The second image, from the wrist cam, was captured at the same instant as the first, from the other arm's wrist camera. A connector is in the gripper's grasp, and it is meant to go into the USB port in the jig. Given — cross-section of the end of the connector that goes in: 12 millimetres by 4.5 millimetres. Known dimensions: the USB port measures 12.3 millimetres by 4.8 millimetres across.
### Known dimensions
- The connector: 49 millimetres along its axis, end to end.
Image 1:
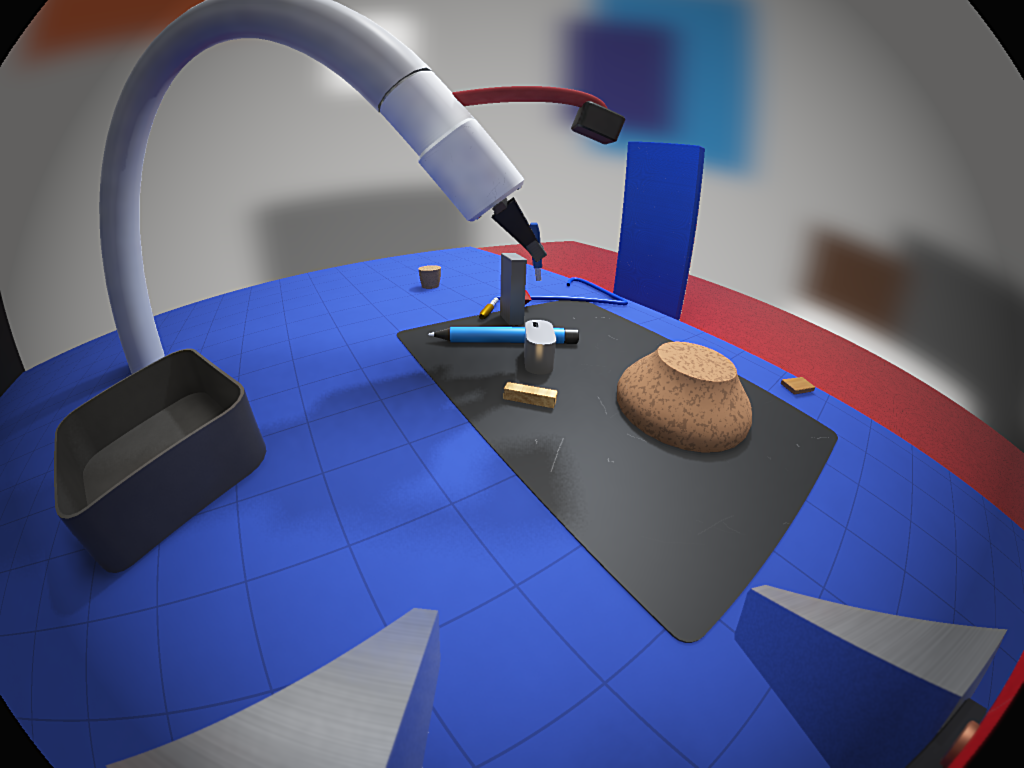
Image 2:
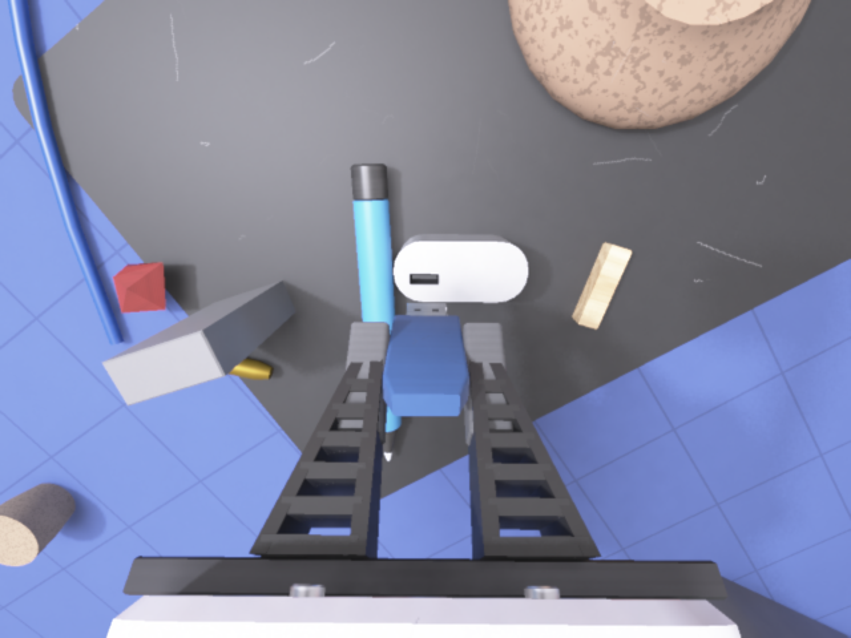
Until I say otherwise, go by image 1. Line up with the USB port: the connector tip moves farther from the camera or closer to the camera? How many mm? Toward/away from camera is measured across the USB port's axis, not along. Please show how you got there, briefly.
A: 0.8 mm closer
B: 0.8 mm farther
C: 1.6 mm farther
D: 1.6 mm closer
Image 1: tip at (538, 279), USB port at (535, 324)
Image 2: tip at (426, 309), USB port at (424, 279)
Let g be the gap along the axis, d the offset away from image 1's camera, and s the offset to the right in image 1
s ≈ -0.1 mm
In image 1 it looks 39.4 mm out along the axis: 0.93 g + 0.37 d = 39.4
In image 2 it looks 1.6 mm across the axis (right is positive): -1.0 d + 0.01 s = 1.6
Solving: g = 43.0 mm, d = -1.6 mm
Answer: C

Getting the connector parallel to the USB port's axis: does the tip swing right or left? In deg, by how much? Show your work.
Tip at (538, 279)
30 mm back along its center line: (535, 245)
If it were straight, that would be at (540, 245)
The difference has a component of 4.5 px left
At about 1.2 px/mm, that's 4.5 / 1.2 = 3.8 mm
Its tail end leans asin(3.8 / 30) = 7° that way, so its tip points right
Answer: Left, 7°
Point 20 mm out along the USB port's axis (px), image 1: (537, 303)
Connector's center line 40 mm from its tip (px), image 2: (426, 381)
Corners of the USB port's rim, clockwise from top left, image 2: (409, 273), (439, 273), (439, 285), (409, 284)
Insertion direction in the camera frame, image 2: [0.02, -0.30, 0.95]
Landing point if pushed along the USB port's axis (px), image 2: (427, 279)
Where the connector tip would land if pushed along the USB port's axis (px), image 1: (535, 325)
